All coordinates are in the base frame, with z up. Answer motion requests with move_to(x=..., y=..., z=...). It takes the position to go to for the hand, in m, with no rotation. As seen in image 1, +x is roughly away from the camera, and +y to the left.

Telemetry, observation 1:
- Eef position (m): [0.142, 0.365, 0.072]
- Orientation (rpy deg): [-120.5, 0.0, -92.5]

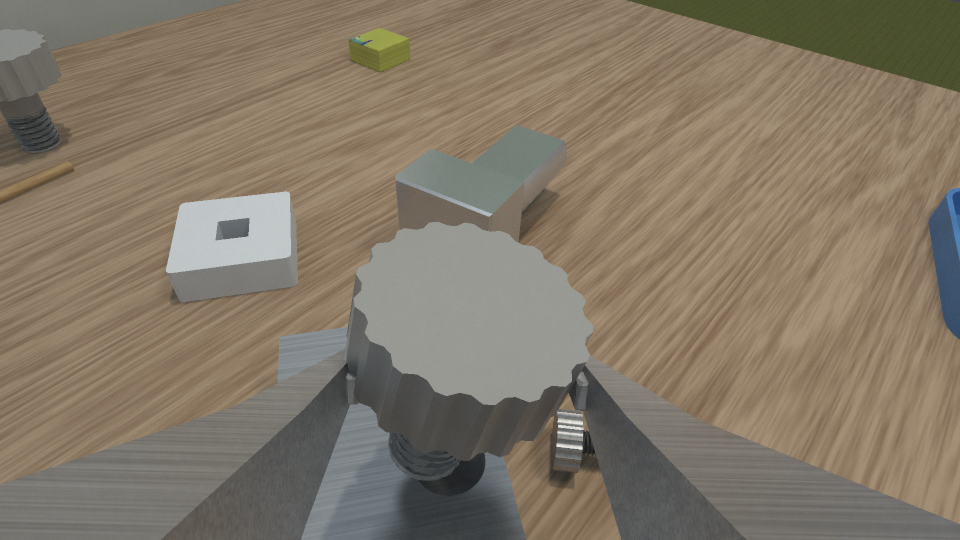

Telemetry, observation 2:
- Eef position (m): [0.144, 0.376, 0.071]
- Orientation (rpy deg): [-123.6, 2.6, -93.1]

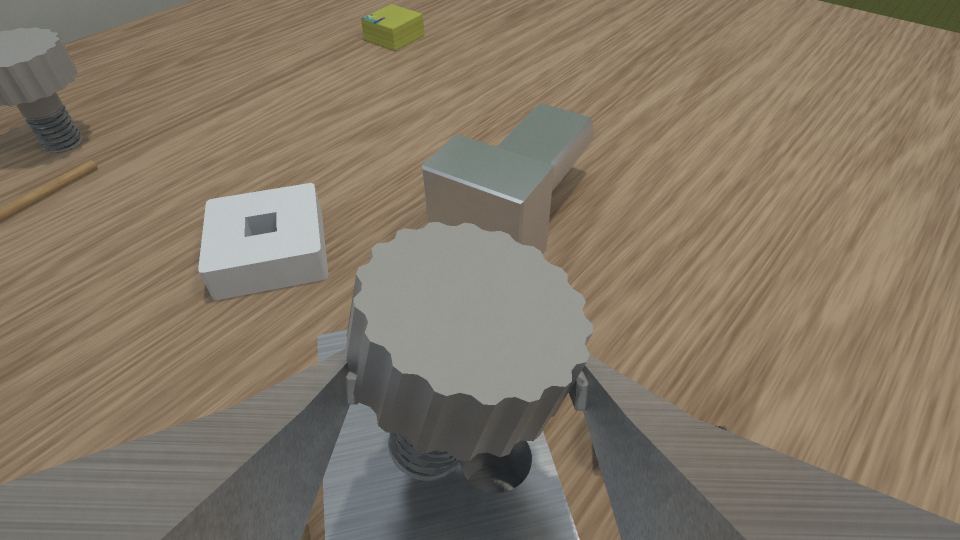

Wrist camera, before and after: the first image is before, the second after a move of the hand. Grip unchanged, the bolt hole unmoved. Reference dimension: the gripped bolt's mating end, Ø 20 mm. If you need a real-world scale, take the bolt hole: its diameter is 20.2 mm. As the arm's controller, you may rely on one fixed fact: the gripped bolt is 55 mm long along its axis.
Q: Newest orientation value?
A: [-123.6, 2.6, -93.1]
